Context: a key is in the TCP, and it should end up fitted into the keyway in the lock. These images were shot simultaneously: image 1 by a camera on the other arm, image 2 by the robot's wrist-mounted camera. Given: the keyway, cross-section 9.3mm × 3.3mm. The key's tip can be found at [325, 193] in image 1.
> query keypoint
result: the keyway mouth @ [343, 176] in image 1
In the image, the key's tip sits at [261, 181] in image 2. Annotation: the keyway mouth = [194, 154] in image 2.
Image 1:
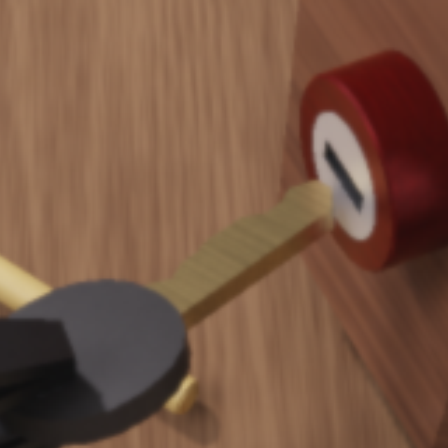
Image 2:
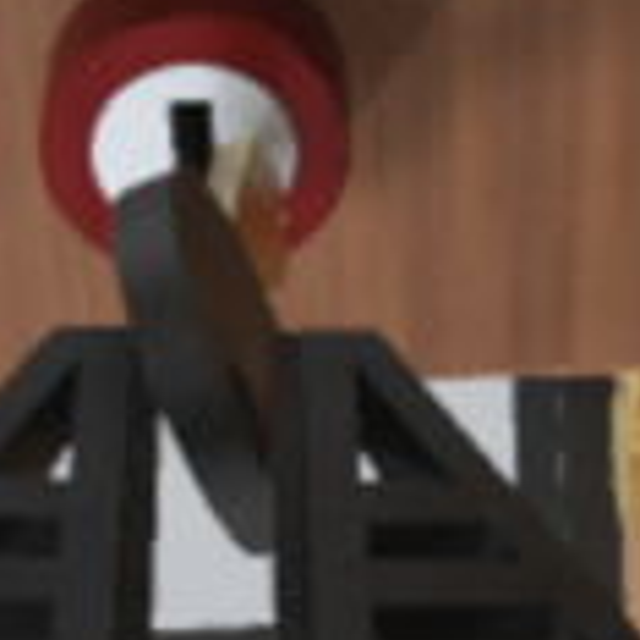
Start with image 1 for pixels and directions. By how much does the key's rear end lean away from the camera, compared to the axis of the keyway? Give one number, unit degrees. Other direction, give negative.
-12
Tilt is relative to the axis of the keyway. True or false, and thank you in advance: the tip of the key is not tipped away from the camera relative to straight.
False
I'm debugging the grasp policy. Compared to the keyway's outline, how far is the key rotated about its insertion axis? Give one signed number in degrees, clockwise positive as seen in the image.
-20°
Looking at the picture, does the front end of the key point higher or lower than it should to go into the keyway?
higher
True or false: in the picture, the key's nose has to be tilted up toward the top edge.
False
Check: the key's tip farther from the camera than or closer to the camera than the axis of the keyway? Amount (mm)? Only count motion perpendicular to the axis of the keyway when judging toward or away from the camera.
farther, 5.1 mm
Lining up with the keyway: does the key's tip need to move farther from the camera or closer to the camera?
closer
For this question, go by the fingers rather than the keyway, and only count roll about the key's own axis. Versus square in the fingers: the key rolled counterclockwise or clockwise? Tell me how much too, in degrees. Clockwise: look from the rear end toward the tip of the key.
counterclockwise, 25 degrees
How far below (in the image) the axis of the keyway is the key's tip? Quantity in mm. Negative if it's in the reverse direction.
1.0
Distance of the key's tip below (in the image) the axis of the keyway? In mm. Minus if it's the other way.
1.0
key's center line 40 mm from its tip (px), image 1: [59, 376]
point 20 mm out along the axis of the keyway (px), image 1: [183, 235]
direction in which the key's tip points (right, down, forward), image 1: [0.75, -0.57, 0.33]
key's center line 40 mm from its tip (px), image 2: [218, 382]
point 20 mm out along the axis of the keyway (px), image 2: [187, 319]
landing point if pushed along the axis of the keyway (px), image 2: [261, 175]
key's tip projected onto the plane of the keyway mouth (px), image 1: [330, 190]
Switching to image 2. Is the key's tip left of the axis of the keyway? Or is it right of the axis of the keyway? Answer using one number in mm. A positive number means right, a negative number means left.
4.9
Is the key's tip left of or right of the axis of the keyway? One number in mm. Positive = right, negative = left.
4.9
